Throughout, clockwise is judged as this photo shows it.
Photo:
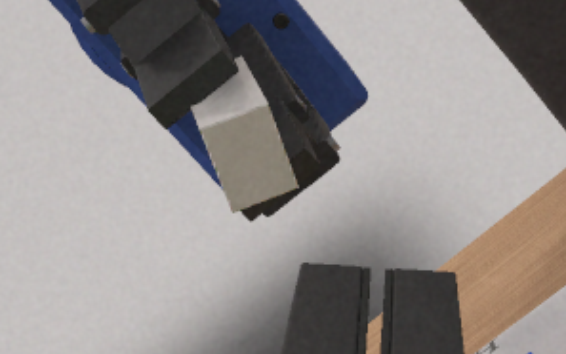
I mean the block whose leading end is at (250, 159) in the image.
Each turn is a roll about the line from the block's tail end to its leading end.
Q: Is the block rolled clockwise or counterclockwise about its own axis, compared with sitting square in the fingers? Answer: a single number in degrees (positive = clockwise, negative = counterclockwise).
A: 19.4
